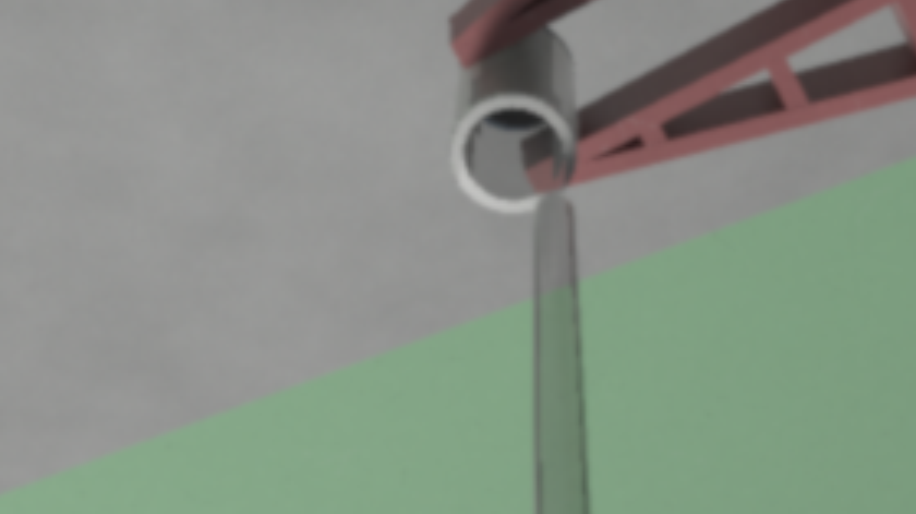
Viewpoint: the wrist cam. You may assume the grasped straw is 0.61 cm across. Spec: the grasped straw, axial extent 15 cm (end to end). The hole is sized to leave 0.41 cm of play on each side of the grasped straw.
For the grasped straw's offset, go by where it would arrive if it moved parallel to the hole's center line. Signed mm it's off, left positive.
-5.9 mm
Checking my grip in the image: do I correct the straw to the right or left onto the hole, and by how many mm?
Left, 5.9 mm
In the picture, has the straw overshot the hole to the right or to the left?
It has overshot to the right.
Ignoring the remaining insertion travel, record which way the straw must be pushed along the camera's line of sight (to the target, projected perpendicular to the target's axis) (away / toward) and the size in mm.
Toward, 9.1 mm
